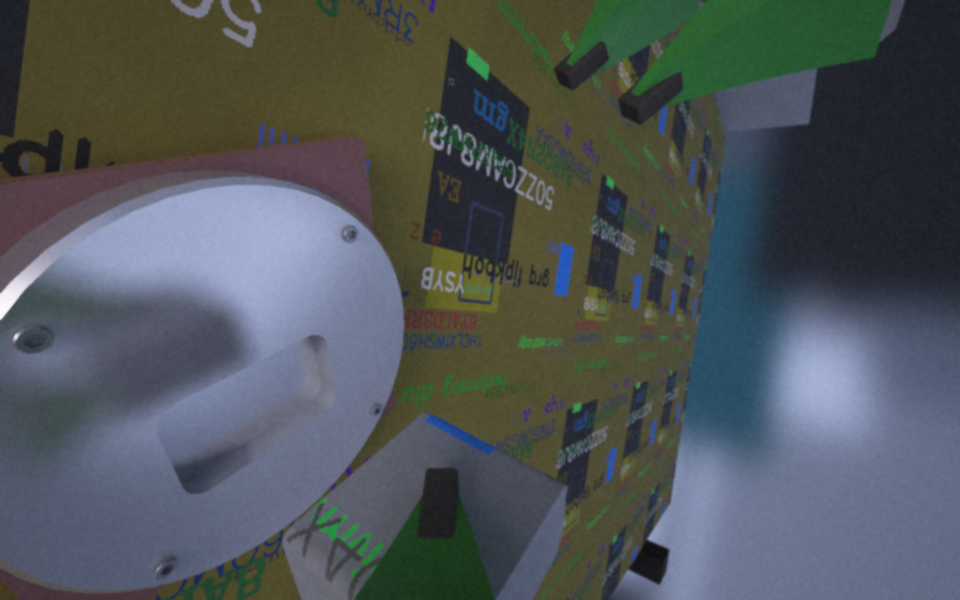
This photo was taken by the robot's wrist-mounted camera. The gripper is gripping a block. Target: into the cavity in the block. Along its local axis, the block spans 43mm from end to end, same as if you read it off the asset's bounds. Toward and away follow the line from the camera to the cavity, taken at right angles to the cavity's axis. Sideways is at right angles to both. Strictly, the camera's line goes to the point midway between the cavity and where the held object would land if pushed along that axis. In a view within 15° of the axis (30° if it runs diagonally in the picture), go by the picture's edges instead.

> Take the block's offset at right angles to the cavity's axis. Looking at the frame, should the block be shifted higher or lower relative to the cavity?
Higher
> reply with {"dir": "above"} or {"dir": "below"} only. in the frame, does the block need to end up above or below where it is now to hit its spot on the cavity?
{"dir": "above"}
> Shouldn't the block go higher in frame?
Yes
